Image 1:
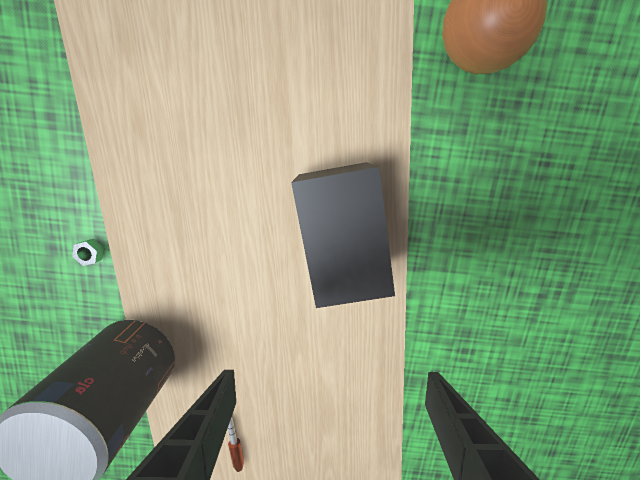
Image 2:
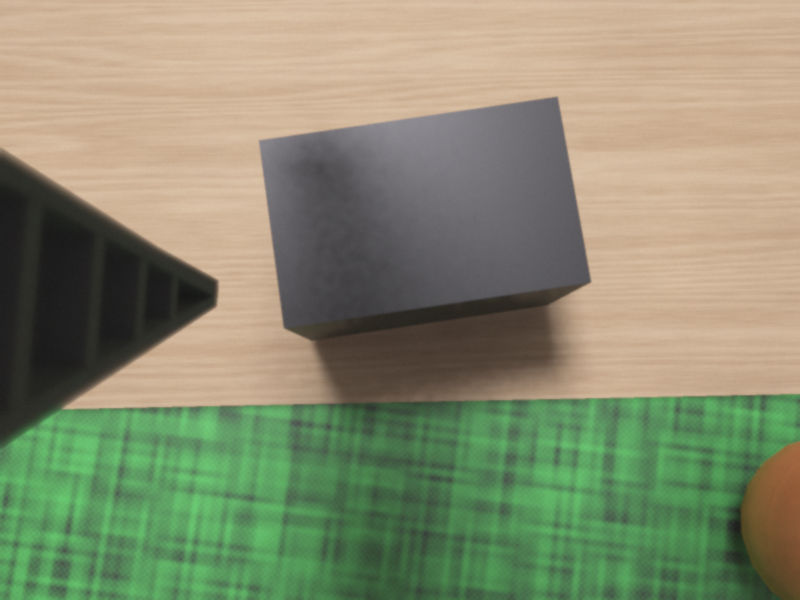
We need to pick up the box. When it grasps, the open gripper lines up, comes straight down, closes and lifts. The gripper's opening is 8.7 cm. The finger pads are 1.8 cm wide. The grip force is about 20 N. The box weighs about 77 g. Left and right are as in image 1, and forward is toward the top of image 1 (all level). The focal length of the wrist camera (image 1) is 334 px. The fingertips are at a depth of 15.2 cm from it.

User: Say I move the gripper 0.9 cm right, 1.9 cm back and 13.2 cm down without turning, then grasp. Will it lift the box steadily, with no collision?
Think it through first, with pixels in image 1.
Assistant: Open fingertips: [287, 297] and [389, 298]
Their height above the table: 1.4 cm
Way in: clear.
Between the pads: nothing. They close 0.7 cm to the side of it.
Answer: No.

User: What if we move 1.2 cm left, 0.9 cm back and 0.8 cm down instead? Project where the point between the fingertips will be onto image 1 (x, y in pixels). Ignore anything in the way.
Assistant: [305, 391]

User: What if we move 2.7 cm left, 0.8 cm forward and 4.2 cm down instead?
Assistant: [281, 323]

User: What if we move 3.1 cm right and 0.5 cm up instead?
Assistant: [401, 396]

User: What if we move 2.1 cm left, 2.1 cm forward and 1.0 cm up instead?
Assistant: [281, 360]

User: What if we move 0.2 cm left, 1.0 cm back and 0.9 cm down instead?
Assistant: [326, 391]

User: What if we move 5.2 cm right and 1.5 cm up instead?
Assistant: [456, 413]

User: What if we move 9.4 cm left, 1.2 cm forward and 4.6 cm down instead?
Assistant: [167, 314]

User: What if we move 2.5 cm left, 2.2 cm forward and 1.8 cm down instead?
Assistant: [278, 324]
